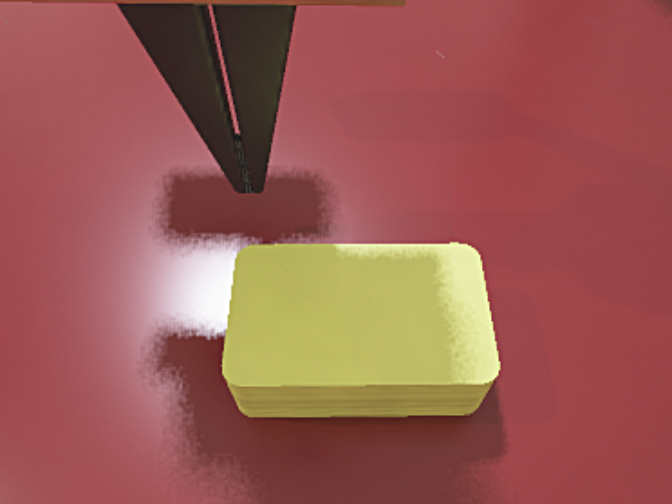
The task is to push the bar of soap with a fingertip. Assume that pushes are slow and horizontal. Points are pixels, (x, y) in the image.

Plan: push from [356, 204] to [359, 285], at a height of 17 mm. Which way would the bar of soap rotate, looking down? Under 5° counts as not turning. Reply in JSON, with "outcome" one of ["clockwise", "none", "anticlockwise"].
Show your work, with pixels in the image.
In the image, it goes mostly down.
The center of mass is at [358, 329]. Projected to the push's height, it's at [359, 322].
The push's line passes through the center of mass.
Pushing down, through the center of mass, slides it with almost no turn.
Answer: {"outcome": "none"}
